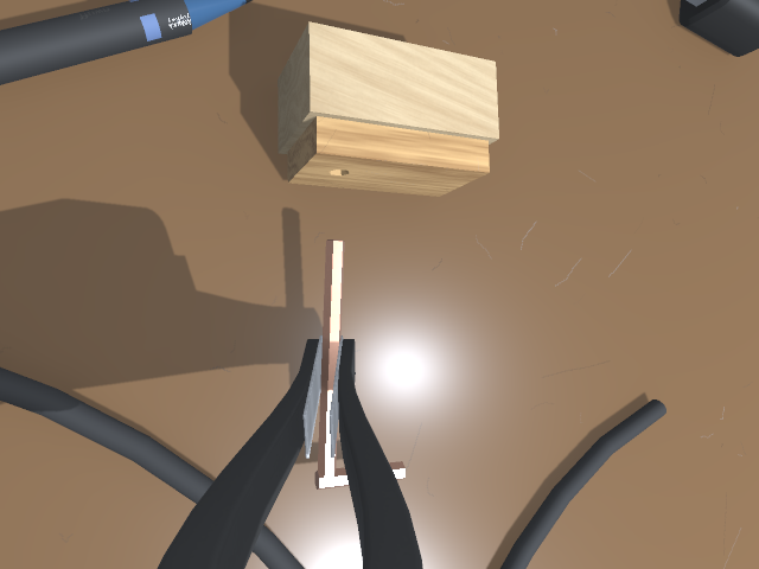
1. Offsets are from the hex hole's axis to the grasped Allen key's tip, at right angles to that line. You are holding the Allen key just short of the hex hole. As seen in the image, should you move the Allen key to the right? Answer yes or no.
Yes
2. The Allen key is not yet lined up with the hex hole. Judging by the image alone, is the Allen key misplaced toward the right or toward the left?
Toward the left
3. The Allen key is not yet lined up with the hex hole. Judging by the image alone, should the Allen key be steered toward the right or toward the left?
Toward the right
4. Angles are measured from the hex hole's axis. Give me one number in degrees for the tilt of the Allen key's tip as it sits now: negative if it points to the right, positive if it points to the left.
-3°
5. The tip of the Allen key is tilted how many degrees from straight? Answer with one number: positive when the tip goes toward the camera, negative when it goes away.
+7°
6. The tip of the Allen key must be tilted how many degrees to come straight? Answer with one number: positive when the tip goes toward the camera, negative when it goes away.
-7°
